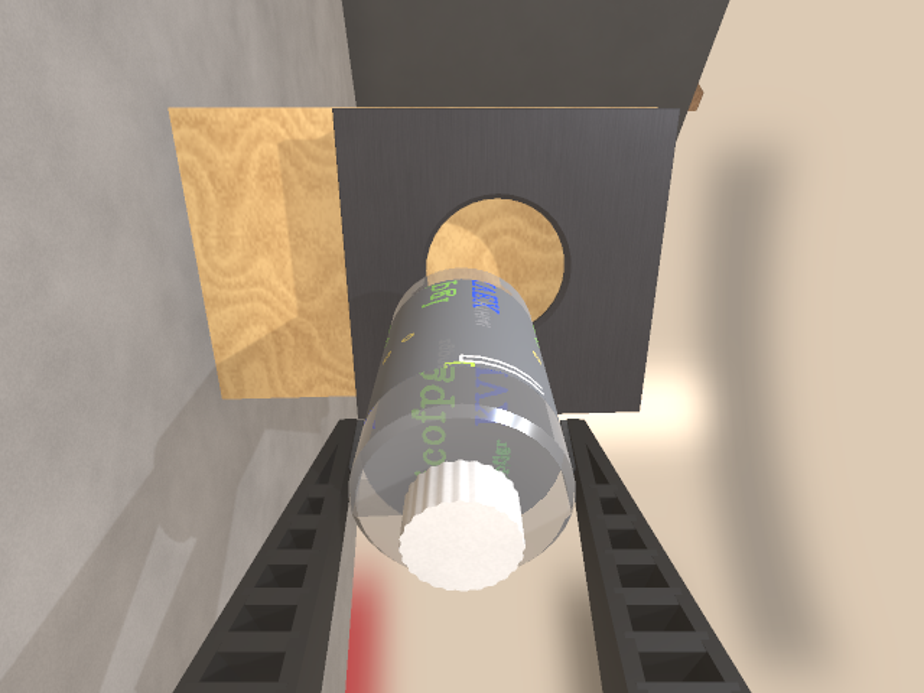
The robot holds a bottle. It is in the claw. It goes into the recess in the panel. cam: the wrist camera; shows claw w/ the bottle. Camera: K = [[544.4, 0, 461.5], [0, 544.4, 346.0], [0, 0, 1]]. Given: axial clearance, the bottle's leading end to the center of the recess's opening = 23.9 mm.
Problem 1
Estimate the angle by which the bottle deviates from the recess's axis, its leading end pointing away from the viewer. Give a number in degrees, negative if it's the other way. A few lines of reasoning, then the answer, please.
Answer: If it were straight, the bottle would be seen about 21° from end-on
It's seen about 26° from end-on
Its tail end leans 26 - 21 = 5° away from the viewer, so its leading end points toward the viewer
So: -5
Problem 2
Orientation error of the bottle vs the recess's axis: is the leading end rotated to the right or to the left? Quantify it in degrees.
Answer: right, 4 degrees
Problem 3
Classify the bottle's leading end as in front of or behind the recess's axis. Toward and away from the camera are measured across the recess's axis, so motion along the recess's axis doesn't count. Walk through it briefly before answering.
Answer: Leading end at [462, 332], recess at [496, 271]
Gap along the axis ≈ 23.9 mm
Pushed straight in, it lands at [458, 312]
Its miss has a component of 28.8 px away from the viewer
Scale that way ≈ 2.41 px/mm
Offset = 28.8 / 2.41 = 12.0 mm
So: behind
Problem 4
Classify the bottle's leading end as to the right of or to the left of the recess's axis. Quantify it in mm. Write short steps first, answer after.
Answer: Leading end at [462, 332], recess at [496, 271]
Gap along the axis ≈ 23.9 mm
Pushed straight in, it lands at [458, 312]
Its miss has a component of 47.1 px to the left
Scale that way ≈ 2.51 px/mm
Offset = 47.1 / 2.51 = 18.8 mm
So: left, 18.8 mm
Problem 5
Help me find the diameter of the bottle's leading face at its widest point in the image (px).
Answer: 128 px
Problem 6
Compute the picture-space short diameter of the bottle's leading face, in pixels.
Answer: 115 px
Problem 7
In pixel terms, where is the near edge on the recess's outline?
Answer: [478, 202]
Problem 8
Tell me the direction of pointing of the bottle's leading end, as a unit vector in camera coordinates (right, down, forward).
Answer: [0.00, -0.46, 0.89]
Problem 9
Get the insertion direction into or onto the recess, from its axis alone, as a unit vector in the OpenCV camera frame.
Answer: [-0.05, -0.37, 0.93]
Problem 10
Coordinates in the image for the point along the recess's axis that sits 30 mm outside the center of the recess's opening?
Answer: [506, 292]
